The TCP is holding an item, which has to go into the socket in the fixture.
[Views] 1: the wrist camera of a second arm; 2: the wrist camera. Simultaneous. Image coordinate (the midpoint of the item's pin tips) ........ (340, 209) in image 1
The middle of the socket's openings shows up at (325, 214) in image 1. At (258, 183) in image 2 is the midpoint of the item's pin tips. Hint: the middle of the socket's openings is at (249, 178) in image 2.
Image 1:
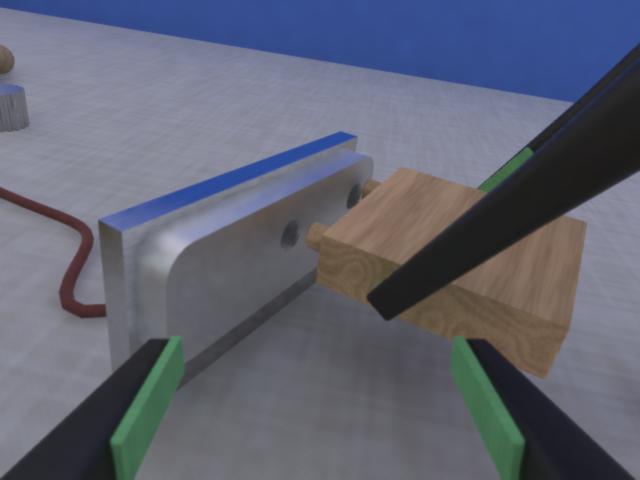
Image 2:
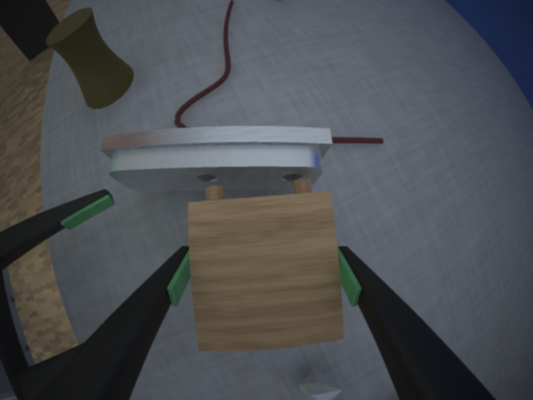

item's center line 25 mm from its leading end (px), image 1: (409, 233)
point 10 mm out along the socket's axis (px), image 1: (351, 224)
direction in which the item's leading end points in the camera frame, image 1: [-0.87, -0.33, 0.37]
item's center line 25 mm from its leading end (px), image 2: (262, 237)
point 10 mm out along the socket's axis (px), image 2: (249, 198)
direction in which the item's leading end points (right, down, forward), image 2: [-0.08, -0.97, 0.24]
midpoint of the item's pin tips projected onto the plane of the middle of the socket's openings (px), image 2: (257, 176)
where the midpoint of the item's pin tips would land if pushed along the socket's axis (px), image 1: (332, 206)
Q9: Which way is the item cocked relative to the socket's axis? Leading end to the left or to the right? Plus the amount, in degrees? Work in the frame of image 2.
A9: 3° left
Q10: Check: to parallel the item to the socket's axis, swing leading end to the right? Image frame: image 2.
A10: yes
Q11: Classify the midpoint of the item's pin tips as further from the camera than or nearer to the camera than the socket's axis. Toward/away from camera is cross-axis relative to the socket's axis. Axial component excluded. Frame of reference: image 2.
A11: nearer
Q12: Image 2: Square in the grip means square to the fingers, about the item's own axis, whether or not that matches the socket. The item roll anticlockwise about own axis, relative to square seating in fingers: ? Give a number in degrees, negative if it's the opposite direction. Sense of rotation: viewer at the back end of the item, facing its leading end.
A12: 0
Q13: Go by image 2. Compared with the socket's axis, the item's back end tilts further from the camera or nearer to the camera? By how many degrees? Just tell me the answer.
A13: 0°
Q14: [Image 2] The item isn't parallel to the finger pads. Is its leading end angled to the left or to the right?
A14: left
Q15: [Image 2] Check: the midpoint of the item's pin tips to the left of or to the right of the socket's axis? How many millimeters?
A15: 4 mm right
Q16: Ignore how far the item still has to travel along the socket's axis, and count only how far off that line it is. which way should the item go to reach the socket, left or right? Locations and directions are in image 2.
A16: left
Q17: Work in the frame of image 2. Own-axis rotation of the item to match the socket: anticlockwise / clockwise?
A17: clockwise
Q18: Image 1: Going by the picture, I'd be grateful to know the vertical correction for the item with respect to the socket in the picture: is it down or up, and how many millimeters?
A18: Down, 3 mm
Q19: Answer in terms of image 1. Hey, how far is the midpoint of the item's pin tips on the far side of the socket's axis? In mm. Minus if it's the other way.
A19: 3
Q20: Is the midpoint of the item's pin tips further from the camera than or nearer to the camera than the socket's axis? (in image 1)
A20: further
